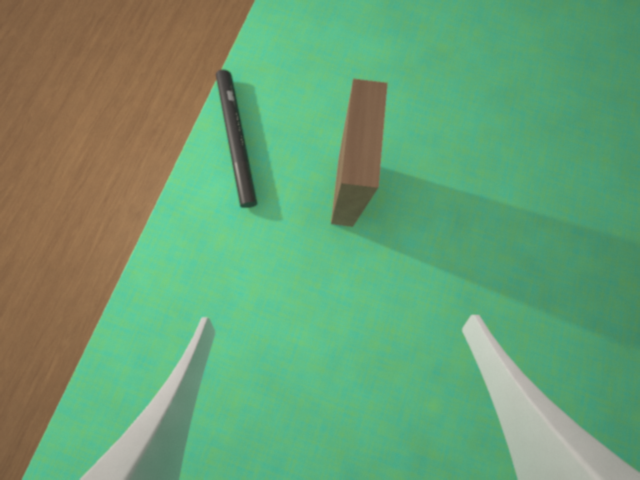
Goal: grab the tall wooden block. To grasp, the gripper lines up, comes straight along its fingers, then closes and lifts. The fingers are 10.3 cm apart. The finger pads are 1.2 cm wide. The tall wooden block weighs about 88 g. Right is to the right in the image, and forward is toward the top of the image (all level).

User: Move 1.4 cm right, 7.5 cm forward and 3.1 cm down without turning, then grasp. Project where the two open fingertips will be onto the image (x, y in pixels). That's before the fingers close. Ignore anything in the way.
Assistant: (268, 179) and (447, 179)

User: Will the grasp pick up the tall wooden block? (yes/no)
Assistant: yes
